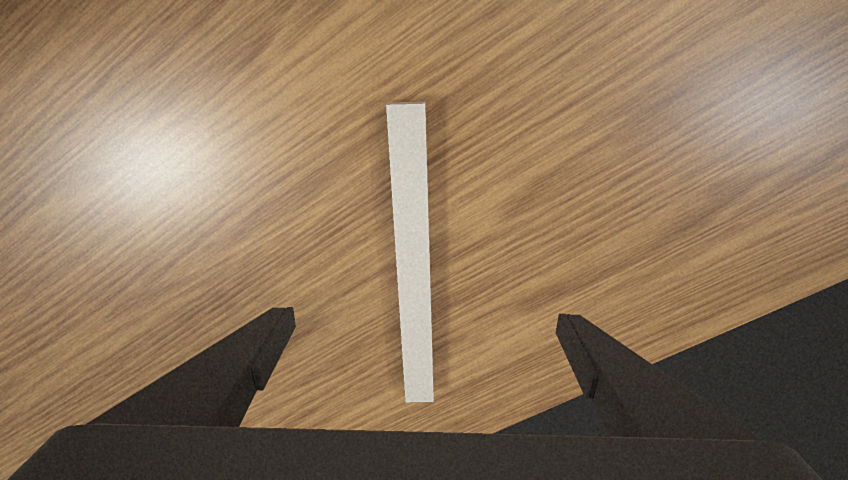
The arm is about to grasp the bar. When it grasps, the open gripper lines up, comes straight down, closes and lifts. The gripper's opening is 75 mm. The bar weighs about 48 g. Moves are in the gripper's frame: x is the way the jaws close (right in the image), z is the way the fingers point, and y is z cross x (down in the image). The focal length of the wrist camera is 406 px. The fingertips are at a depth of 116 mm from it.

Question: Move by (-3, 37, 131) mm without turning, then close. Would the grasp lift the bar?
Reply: Yes.

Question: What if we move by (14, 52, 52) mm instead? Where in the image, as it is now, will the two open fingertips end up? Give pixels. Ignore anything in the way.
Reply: (372, 347) and (538, 351)
